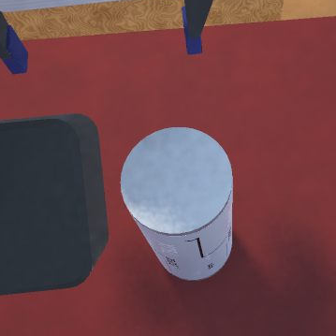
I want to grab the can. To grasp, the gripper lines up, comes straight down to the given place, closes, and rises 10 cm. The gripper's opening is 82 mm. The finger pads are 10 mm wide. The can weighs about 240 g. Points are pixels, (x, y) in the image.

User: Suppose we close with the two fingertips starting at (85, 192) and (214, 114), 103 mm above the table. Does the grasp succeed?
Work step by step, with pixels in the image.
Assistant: Way in: clear.
The fingers overlap it by 31 mm from their tips.
They only catch its edge, so the first finger pushes it aside.
Answer: No
